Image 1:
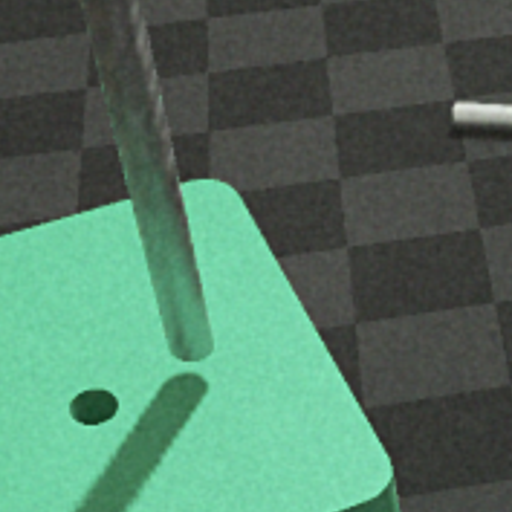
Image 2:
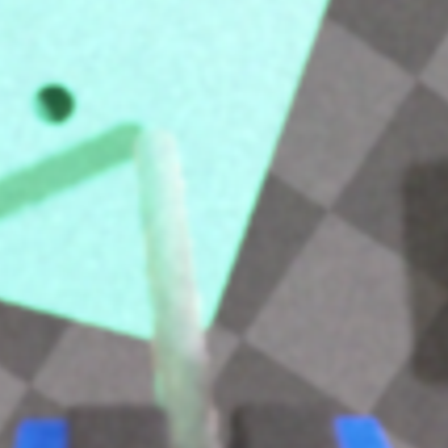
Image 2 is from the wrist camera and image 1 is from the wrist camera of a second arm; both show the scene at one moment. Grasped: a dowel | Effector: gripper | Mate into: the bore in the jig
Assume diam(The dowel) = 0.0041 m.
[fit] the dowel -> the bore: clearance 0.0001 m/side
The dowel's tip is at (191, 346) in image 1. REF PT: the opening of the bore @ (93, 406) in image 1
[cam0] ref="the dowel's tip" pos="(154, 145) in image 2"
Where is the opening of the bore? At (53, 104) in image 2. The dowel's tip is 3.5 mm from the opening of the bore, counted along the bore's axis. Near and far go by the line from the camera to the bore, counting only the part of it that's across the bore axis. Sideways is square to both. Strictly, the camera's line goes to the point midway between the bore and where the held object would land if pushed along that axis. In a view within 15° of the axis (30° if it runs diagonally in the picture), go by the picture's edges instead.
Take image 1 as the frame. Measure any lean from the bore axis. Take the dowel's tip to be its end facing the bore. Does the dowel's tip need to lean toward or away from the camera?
It needs to lean toward the camera.
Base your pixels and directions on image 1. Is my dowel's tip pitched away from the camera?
Yes.
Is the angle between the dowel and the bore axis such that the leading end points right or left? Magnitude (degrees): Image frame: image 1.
2° left
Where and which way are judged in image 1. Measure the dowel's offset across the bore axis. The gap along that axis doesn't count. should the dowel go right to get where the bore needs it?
no
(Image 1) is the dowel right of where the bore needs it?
yes
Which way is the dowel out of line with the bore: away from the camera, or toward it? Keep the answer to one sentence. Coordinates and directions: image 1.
It is out of line away from the camera.
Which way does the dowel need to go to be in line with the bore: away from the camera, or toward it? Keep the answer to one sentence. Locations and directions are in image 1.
It needs to go toward the camera.
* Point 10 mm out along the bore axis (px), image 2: (54, 137)
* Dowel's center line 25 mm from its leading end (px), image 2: (169, 268)
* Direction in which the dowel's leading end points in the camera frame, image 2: [-0.03, -0.51, 0.86]
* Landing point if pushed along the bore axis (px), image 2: (152, 133)
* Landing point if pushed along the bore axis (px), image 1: (199, 372)
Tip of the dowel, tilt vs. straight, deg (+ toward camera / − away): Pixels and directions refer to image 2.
6°
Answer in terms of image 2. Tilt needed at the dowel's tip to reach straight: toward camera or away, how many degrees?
Away, 6°
